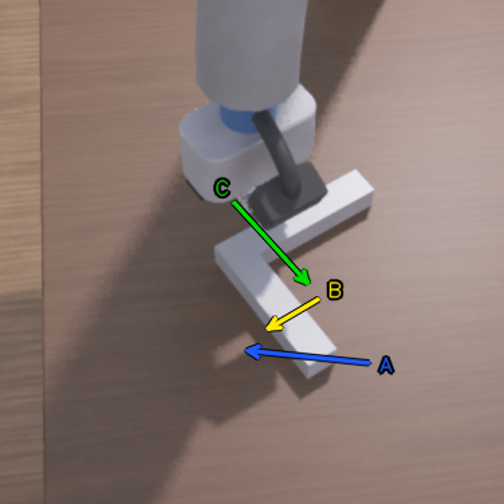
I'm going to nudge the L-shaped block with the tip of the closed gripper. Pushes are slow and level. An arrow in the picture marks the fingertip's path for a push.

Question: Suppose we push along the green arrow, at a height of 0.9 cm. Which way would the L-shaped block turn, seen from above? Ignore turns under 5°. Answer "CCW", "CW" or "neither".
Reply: neither
